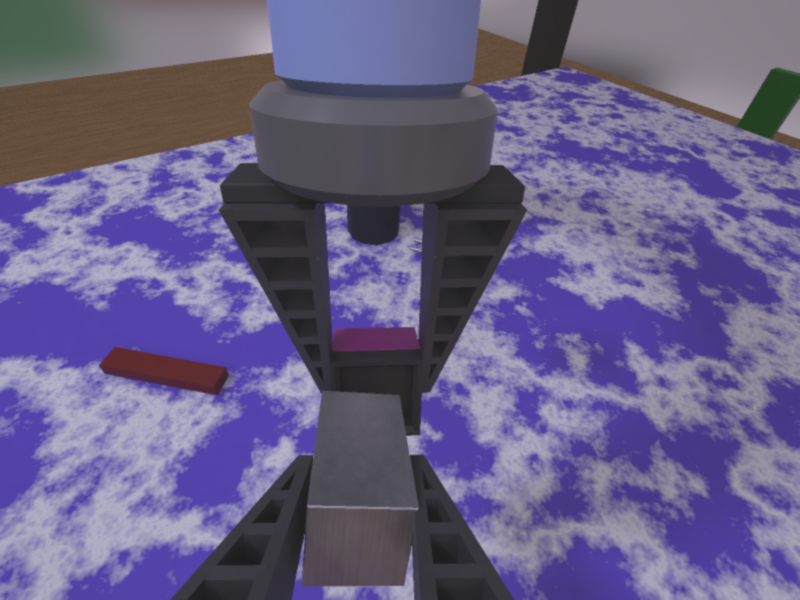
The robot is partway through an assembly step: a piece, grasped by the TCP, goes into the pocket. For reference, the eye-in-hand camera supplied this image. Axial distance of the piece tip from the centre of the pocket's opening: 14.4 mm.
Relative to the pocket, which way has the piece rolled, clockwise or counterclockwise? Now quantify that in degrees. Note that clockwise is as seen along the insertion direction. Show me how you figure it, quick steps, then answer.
Across its tip, its midline runs from (319, 422) to (394, 426)
Matched to the pocket, that would run from (319, 426) to (394, 422)
So it's rolled about 7° clockwise
So: Clockwise, 7°
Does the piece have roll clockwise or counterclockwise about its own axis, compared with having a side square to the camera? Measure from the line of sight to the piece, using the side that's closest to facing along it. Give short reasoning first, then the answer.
Across its tip, its midline runs from (319, 422) to (394, 426)
Square to the camera, that would run from (319, 426) to (394, 423)
So it's rolled about 6° clockwise
So: Clockwise
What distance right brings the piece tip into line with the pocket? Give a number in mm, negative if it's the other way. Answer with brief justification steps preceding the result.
Tip at (357, 424), pocket at (377, 400)
Gap along the axis ≈ 14.4 mm
Pushed straight in, it lands at (357, 401)
Its miss has a component of 19.2 px left
Scale that way ≈ 2.5 px/mm
Offset = 19.2 / 2.5 = 7.7 mm
So: 7.7
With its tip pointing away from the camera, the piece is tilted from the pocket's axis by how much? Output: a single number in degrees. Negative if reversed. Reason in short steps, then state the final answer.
If it were straight, the piece would be seen about 38° from end-on
It's seen about 37° from end-on
Its tail end leans 38 - 37 = 1° towards the camera, so its tip points away from the camera
So: 1
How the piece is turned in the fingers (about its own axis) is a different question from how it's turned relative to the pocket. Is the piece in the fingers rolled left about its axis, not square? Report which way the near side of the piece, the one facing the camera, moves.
No
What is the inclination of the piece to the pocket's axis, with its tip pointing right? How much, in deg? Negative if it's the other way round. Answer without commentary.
-1
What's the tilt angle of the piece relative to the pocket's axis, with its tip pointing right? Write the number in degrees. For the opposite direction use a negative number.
-1
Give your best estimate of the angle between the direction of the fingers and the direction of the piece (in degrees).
5°
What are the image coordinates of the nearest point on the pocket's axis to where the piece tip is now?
(378, 423)
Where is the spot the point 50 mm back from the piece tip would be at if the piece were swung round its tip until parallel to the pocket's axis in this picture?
(354, 547)
